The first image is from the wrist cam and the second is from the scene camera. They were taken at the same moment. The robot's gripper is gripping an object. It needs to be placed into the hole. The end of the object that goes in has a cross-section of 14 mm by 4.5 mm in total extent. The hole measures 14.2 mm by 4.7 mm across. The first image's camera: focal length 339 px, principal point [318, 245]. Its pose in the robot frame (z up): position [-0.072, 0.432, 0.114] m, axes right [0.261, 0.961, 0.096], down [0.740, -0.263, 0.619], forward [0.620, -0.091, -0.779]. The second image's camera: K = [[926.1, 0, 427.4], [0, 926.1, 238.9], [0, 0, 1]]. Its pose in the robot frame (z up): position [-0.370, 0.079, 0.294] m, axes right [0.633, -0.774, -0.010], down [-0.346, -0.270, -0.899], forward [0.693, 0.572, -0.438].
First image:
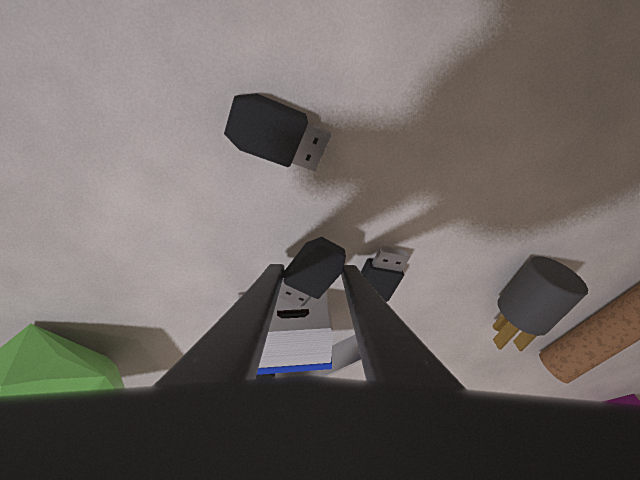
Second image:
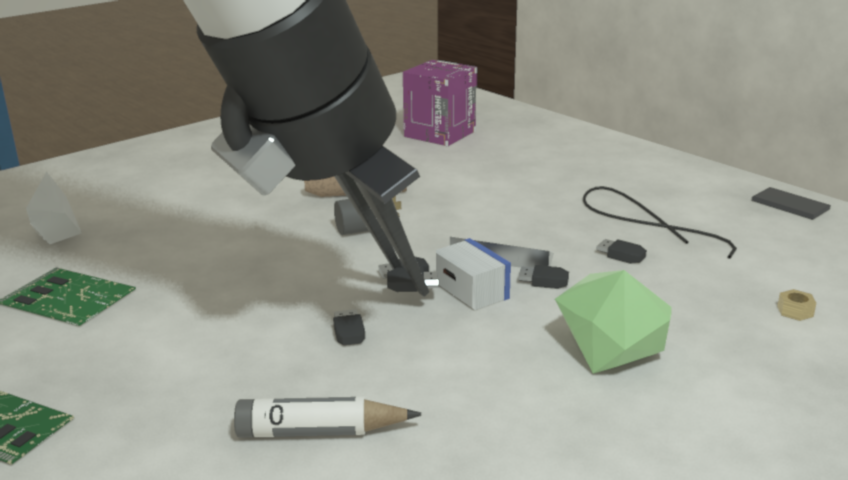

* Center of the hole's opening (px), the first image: [293, 313]
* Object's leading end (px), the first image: [289, 298]
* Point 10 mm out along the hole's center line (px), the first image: [292, 298]
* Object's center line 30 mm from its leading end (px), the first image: [330, 250]
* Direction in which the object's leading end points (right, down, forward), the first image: [-0.55, 0.69, 0.47]
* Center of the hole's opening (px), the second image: [449, 273]
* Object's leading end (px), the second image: [438, 278]
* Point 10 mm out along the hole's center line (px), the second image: [436, 278]
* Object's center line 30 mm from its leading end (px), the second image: [390, 280]
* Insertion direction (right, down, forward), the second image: [0.83, -0.25, 0.50]
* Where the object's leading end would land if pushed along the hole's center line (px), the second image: [450, 274]
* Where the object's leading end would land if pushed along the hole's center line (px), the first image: [290, 314]

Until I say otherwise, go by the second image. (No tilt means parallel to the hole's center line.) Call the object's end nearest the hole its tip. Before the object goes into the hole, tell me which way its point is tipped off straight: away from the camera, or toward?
Toward

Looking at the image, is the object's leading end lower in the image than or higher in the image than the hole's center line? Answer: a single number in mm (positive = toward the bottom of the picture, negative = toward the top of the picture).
1

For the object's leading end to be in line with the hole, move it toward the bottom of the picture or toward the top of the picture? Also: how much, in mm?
Up, 1 mm

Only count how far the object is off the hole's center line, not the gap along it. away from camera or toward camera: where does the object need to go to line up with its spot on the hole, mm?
away from camera, 1 mm

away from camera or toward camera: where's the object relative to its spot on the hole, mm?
toward camera, 1 mm

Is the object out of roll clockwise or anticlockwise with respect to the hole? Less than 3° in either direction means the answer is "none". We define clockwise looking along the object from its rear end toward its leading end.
Clockwise

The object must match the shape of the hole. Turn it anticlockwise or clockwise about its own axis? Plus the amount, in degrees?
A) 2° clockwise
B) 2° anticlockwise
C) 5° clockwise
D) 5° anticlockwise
D

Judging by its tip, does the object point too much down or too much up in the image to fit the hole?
down

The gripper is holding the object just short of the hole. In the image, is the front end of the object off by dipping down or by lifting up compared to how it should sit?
down

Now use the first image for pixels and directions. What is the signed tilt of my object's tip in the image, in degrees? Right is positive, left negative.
-32°

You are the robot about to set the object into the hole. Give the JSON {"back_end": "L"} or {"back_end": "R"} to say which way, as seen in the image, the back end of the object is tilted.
{"back_end": "R"}
